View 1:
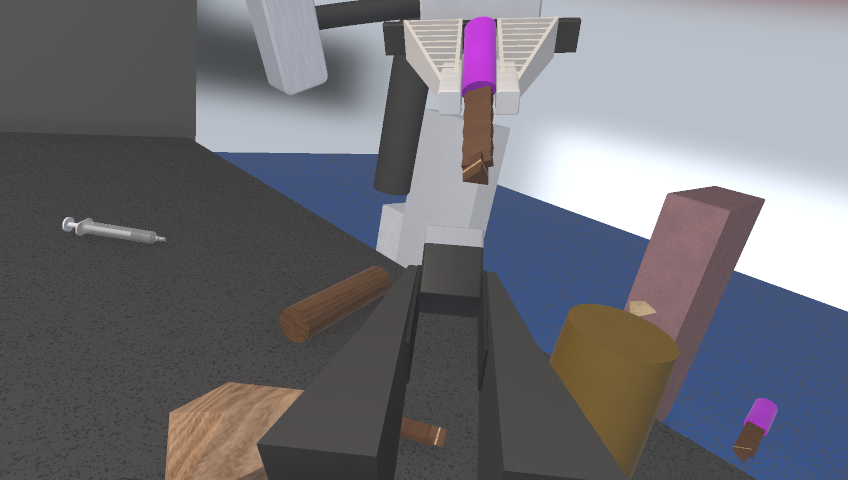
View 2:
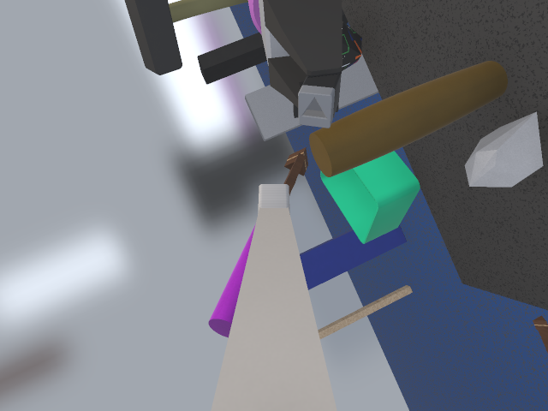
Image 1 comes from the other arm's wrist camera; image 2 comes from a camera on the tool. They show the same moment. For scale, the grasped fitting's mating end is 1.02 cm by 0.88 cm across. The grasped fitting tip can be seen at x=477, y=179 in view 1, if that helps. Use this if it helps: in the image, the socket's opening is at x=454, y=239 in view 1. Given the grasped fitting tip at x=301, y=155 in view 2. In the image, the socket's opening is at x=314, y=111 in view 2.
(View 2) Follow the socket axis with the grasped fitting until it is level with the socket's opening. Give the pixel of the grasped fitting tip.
x=314, y=122

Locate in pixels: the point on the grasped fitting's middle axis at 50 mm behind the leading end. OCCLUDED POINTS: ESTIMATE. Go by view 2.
x=266, y=235

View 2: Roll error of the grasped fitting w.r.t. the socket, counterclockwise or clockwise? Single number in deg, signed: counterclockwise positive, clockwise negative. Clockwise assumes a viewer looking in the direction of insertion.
-22.4

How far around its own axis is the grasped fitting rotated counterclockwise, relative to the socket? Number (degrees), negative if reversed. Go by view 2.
-22.4

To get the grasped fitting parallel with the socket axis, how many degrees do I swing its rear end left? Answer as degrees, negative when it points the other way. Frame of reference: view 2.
-1.2

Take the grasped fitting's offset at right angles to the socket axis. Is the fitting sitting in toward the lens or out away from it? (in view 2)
out

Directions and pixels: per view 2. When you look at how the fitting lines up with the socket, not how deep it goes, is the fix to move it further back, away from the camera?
No

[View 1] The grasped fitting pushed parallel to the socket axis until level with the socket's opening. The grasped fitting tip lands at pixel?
x=474, y=241

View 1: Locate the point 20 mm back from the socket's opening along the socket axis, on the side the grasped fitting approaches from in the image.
x=457, y=192

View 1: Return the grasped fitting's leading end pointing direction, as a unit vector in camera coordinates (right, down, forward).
[-0.07, 0.87, -0.49]

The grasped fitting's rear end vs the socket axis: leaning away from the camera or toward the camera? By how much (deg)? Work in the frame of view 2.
toward, 1.0 degrees

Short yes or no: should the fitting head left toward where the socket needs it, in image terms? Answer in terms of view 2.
Yes

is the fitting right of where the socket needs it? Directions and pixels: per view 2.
yes

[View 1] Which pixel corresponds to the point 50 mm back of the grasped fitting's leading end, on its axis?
x=479, y=85

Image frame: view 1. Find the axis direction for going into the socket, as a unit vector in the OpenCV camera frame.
[-0.10, 0.86, -0.50]

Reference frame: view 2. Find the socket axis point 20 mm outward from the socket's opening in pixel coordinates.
x=304, y=134

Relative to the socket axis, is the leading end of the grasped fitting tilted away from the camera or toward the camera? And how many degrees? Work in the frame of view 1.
away, 0.9 degrees

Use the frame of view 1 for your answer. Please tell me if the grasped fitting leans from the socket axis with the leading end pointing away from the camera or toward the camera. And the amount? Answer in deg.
away, 0.9 degrees
